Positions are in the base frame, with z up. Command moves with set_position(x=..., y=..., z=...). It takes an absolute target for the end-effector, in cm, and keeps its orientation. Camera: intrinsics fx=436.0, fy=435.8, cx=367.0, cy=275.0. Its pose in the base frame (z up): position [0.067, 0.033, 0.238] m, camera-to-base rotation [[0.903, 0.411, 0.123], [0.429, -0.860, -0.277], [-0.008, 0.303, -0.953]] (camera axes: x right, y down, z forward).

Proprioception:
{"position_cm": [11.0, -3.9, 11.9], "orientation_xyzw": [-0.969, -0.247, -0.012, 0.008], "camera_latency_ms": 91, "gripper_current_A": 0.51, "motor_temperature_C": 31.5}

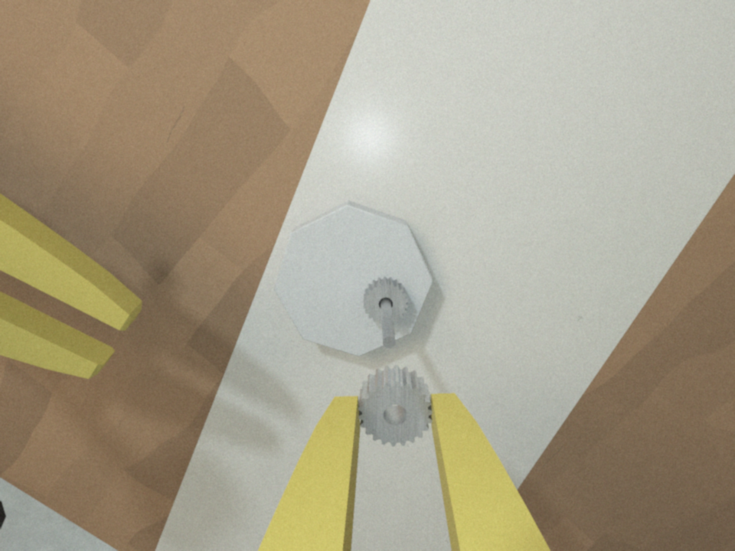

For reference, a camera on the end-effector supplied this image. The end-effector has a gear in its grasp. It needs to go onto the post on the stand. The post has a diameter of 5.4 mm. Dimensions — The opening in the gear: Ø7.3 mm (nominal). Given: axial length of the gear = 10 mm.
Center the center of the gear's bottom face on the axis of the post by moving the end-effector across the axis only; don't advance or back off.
set_position(x=11.0, y=-3.9, z=11.9)

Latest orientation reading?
[-0.969, -0.247, -0.012, 0.008]
